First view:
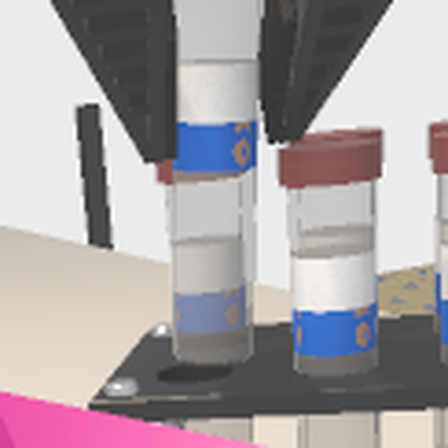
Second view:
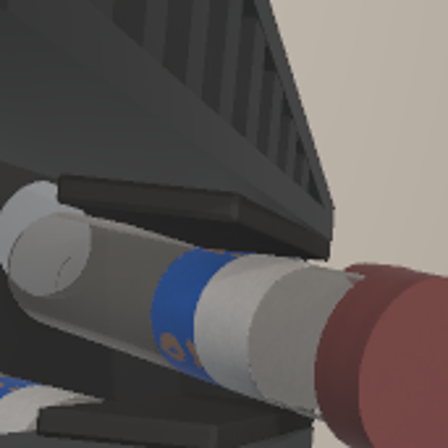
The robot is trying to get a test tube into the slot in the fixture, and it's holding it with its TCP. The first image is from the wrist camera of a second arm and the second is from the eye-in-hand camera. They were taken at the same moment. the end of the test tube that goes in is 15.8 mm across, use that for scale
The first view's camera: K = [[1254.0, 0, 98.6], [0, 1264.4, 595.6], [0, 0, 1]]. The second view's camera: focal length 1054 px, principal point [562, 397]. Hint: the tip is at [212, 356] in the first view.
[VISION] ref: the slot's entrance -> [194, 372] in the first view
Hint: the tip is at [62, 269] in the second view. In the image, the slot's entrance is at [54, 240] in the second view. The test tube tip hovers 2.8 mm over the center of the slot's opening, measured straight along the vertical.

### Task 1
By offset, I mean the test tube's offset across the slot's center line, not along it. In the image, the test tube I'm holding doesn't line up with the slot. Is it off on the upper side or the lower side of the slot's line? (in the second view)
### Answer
lower
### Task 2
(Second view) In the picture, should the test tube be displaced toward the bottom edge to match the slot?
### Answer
No
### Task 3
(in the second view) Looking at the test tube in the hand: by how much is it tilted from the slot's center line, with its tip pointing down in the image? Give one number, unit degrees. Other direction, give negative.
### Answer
-4
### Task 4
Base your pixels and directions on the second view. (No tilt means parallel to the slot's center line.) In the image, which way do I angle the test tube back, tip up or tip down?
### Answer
Tip down
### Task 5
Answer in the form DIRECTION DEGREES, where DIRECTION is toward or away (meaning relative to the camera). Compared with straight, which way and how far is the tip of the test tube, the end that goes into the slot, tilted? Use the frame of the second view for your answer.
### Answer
away 3
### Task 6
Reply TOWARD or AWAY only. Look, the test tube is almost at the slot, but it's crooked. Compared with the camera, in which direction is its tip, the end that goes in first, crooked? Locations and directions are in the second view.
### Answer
AWAY
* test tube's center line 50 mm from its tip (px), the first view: [215, 86]
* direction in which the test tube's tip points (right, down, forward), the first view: [0.03, 0.90, 0.44]
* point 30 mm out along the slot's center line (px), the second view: [188, 255]
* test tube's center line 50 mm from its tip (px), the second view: [286, 332]
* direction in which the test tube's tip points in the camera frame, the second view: [-0.78, -0.21, 0.59]
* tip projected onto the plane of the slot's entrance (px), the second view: [51, 267]
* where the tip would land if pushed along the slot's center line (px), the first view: [213, 370]
